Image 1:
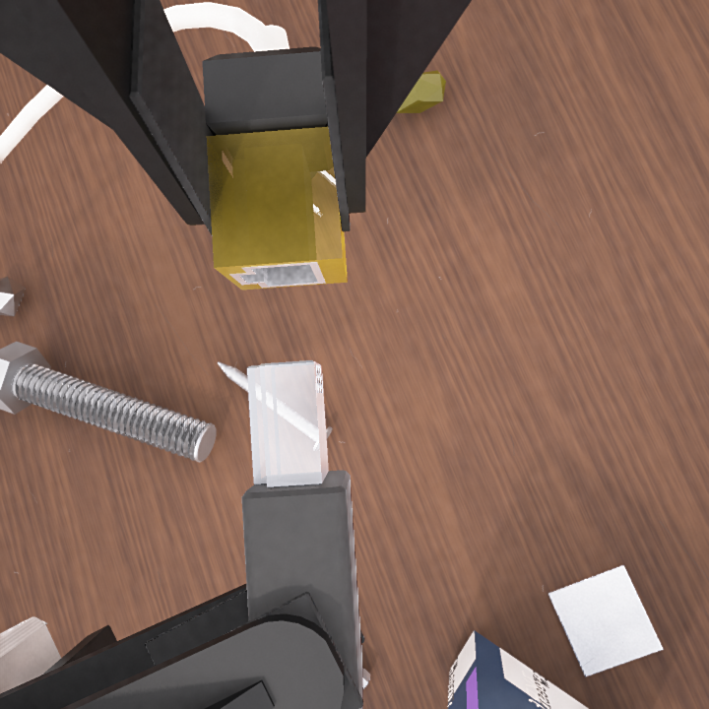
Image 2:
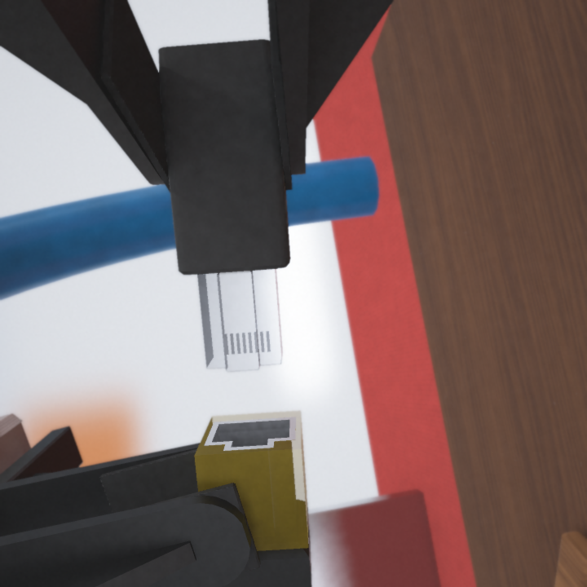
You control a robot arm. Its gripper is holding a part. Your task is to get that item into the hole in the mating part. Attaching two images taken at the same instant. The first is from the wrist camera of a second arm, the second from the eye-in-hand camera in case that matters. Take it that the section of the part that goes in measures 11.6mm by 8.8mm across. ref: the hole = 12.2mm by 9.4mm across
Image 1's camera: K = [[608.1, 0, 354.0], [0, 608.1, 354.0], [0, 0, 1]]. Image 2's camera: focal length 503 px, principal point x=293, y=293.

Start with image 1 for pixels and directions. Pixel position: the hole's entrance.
x=287, y=275
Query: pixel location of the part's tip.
x=292, y=364
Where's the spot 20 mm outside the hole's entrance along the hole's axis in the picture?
x=296, y=428
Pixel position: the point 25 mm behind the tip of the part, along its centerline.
x=305, y=559
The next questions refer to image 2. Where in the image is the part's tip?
x=246, y=361
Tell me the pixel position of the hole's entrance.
x=252, y=430
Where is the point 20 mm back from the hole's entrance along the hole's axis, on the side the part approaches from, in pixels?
x=241, y=310
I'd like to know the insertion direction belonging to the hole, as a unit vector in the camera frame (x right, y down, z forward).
[0.07, 0.99, 0.14]
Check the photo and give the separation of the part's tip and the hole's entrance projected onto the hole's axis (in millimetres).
11.6 mm
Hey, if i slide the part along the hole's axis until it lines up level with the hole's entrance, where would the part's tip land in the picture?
x=252, y=430
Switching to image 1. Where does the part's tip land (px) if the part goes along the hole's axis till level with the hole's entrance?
x=287, y=275
